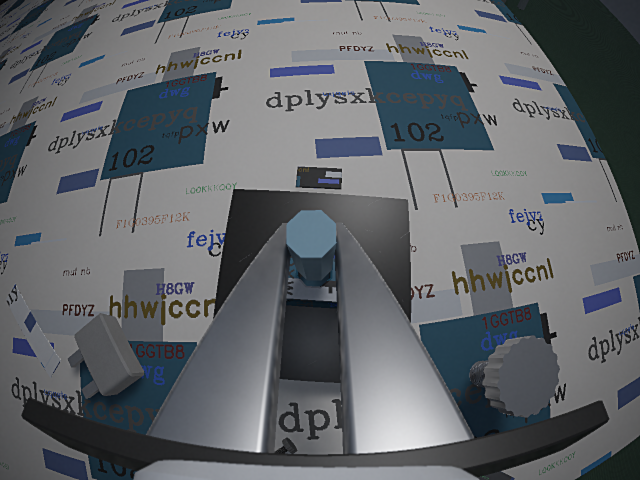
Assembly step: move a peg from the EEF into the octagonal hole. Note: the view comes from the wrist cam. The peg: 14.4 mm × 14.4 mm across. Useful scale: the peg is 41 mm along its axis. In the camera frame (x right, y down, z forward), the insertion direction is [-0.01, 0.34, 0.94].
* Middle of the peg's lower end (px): (314, 263)
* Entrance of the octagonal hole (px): (314, 269)
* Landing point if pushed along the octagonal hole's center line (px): (314, 270)
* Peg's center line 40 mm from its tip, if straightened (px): (313, 226)

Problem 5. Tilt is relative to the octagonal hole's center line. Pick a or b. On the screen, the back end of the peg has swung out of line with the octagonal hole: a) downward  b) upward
a

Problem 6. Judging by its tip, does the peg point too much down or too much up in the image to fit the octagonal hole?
up
